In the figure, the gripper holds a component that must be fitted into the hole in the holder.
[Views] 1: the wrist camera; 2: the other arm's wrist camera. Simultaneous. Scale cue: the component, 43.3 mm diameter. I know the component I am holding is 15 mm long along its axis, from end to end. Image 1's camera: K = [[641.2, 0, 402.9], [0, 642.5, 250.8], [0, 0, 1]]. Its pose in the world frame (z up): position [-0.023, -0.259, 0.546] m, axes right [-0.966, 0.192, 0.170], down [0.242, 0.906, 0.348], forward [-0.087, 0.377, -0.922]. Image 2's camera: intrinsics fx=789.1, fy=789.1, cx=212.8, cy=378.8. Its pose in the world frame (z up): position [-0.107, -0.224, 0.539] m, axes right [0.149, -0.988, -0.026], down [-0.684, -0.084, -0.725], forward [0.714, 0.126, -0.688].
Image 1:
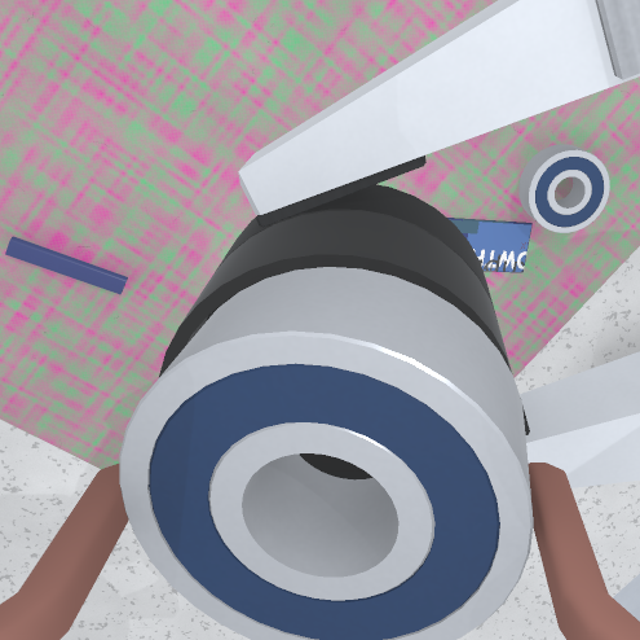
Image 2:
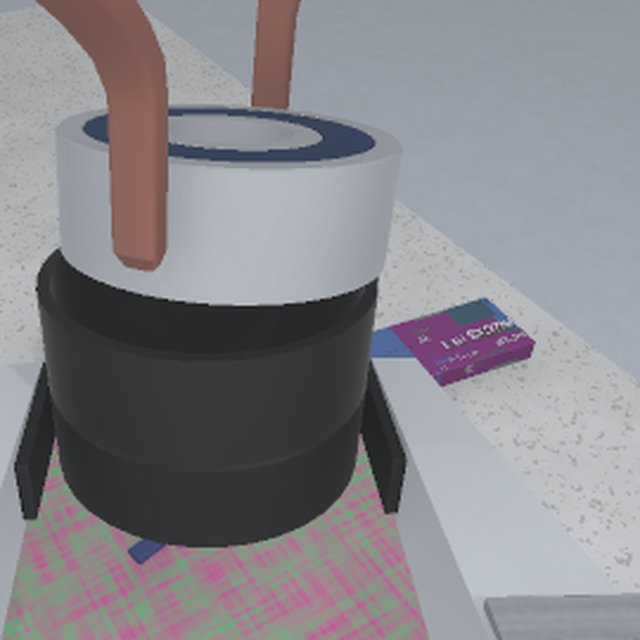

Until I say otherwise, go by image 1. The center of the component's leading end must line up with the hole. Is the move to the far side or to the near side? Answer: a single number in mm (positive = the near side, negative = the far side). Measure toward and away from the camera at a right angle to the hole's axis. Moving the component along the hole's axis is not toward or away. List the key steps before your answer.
Image 1: leading end at [347, 426], hole at [338, 419]
Image 2: leading end at [223, 244], hole at [207, 271]
Let g be the gap along the axis, d the offset away from image 1's camera, and s the offset to the right in image 1
s ≈ 1.4 mm
In image 1 it looks 0.7 mm out along the axis: 0.61 g + 0.79 d - 0.01 s = 0.7
In image 2 it looks 3.6 mm out along the axis: 0.9 g + 0.21 d - 0.38 s = 3.6
Solving: g = 5.3 mm, d = -3.2 mm
=> -3.2

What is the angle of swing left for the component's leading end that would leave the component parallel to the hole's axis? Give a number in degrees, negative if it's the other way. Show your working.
Leading end at [347, 426]
10 mm back along its center line: [330, 484]
If it were straight, that would be at [340, 485]
The difference has a component of 10.6 px left
At about 9.11 px/mm, that's 10.6 / 9.11 = 1.2 mm
Its back end leans asin(1.2 / 10) = 7° that way, so its leading end points right
=> 7

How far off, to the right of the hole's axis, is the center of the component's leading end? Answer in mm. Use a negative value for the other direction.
1.4
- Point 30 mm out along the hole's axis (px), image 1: [307, 627]
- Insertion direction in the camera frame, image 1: [0.00, -0.38, 0.92]
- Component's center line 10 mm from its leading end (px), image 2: [227, 169]
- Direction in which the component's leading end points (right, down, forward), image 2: [-0.05, 0.89, 0.46]
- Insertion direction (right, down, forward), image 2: [0.00, 0.83, 0.55]
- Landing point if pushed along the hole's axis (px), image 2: [222, 280]
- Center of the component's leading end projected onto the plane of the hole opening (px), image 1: [351, 401]

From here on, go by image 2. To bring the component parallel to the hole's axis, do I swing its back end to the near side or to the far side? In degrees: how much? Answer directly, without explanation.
Near side, 6°

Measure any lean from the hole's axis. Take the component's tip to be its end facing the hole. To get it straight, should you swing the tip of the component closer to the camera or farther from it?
farther

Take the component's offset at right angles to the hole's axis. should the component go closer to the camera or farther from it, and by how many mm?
farther from the camera, 2.7 mm

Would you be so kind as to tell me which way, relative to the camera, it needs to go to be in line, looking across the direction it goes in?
Away from the camera
